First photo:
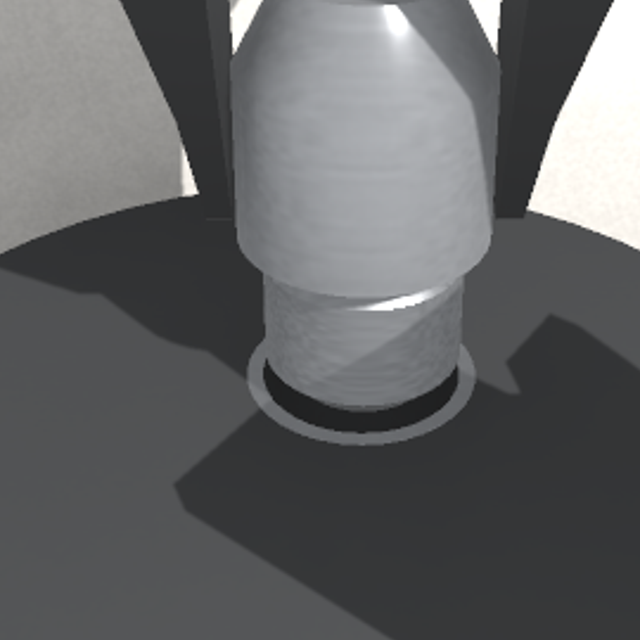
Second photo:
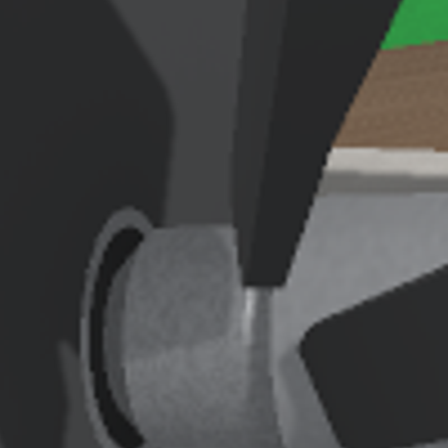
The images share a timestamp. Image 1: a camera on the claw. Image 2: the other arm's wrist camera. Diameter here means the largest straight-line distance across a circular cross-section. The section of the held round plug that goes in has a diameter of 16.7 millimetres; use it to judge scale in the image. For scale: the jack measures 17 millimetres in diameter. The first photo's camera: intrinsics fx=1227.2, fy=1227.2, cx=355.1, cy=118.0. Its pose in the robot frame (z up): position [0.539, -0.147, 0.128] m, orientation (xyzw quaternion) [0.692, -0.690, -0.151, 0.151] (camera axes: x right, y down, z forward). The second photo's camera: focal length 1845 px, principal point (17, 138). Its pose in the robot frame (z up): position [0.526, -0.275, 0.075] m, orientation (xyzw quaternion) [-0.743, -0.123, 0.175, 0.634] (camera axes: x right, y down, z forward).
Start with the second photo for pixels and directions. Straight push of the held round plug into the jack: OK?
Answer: Yes. It's lined up and straight, so guide it straight in.
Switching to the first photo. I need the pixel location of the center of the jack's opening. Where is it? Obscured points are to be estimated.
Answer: (361, 370)
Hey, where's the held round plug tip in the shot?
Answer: (362, 368)
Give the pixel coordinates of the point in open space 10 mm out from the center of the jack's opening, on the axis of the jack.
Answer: (361, 271)
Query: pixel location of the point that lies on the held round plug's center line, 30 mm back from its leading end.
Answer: (365, 45)
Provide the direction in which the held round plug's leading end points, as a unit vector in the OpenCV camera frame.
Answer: [-0.01, 0.91, 0.42]
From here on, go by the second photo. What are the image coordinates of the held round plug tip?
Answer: (132, 338)
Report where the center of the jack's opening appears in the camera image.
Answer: (131, 338)
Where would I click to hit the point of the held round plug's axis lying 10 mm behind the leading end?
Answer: (259, 339)
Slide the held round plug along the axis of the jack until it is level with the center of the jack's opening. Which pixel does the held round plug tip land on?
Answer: (130, 338)
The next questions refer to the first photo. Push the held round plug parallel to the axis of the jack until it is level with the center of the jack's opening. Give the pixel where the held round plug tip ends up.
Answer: (362, 370)
